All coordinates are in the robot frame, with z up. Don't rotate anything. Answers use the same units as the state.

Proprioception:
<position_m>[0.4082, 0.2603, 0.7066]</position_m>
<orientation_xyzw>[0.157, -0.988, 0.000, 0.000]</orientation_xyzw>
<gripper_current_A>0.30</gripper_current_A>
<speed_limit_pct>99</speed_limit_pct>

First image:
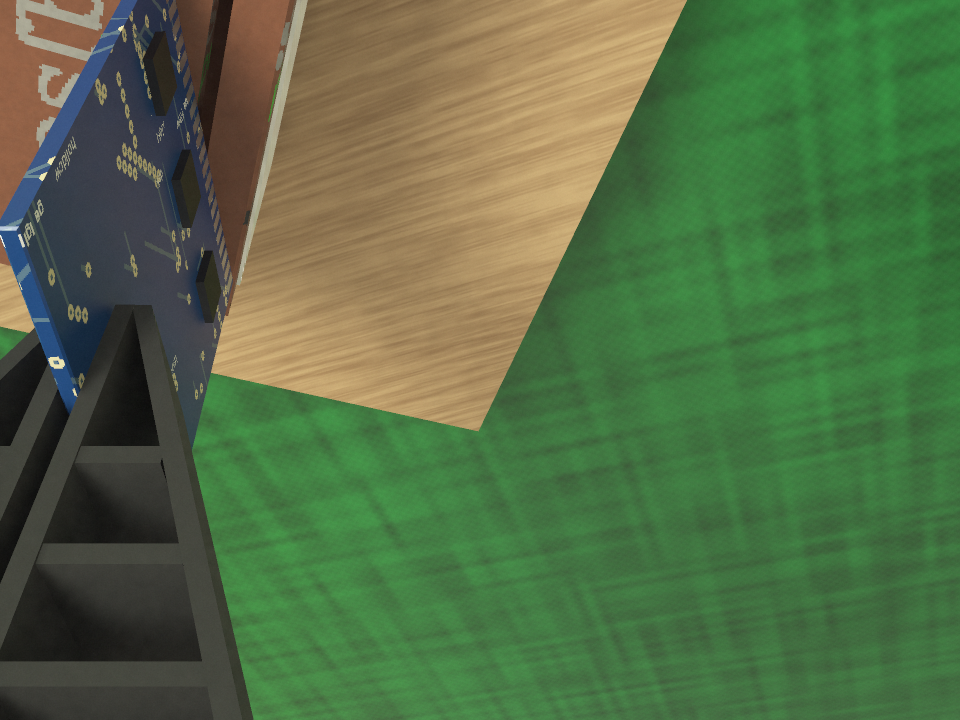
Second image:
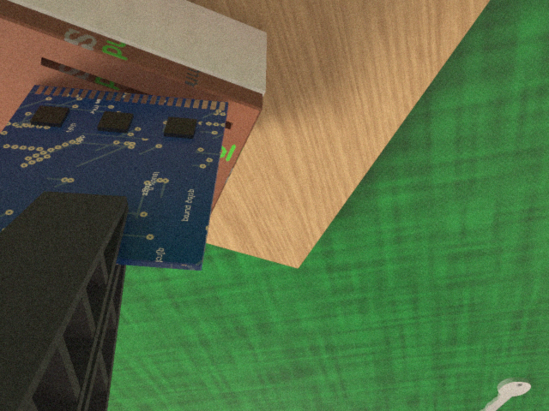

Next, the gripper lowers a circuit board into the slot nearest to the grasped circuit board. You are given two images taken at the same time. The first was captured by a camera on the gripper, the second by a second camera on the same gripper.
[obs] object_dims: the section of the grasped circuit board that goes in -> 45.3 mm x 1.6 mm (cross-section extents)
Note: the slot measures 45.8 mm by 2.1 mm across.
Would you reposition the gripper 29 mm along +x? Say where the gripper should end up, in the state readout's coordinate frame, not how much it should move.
[0.4372, 0.2603, 0.7066]
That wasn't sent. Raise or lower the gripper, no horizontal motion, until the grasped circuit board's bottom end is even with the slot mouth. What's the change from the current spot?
[0.0000, 0.0000, -0.0007]
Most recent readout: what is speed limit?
99%
